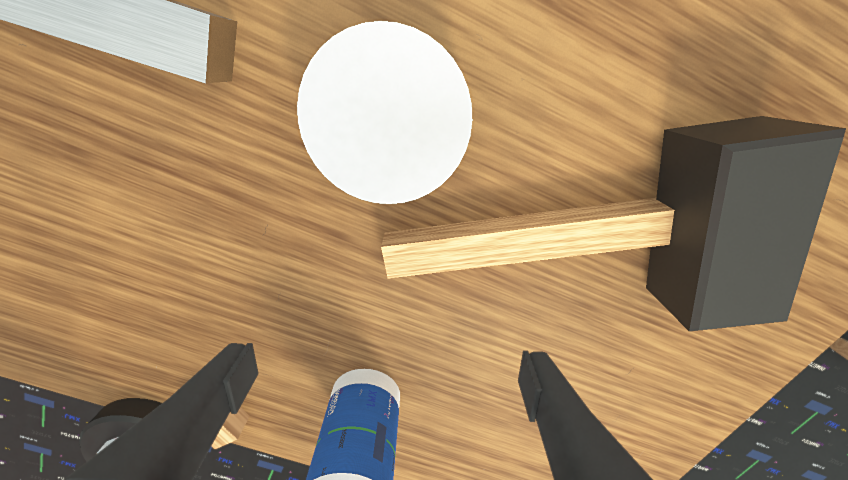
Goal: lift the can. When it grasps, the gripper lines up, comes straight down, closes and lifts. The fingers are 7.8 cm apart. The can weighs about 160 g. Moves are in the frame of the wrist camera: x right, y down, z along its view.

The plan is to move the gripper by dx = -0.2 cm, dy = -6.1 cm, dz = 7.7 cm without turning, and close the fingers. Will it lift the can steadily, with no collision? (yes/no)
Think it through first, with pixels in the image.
Open fingertips: (319, 188) and (476, 192)
Their height above the table: 4.5 cm
Way in: clear.
Between the pads: nothing. They close 1.0 cm short of it.
Answer: no

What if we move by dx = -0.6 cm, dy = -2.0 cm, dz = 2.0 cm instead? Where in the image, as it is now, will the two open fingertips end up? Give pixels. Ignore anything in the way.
(265, 283) and (489, 289)

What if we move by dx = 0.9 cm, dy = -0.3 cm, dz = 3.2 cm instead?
(318, 325) and (523, 330)

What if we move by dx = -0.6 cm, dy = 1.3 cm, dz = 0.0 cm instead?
(236, 402) and (500, 410)

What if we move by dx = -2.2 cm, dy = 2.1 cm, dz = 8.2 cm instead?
(283, 350) and (436, 354)
